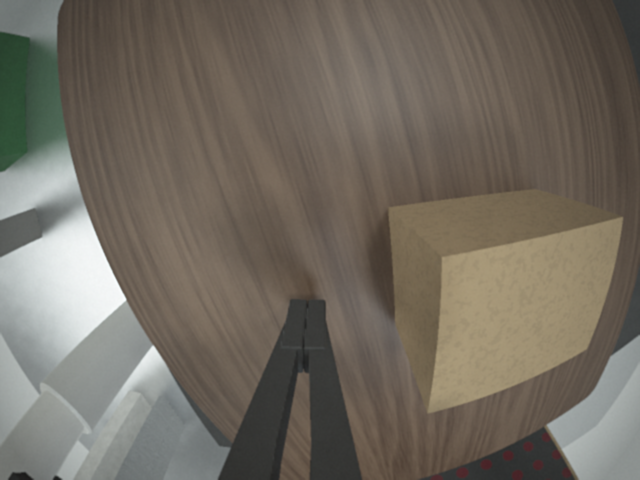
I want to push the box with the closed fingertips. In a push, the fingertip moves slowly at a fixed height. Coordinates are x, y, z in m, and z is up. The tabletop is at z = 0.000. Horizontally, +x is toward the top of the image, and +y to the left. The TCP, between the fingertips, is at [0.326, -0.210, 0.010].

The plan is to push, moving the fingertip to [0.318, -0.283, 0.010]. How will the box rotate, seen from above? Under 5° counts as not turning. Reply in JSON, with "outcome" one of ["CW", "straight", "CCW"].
{"outcome": "CCW"}
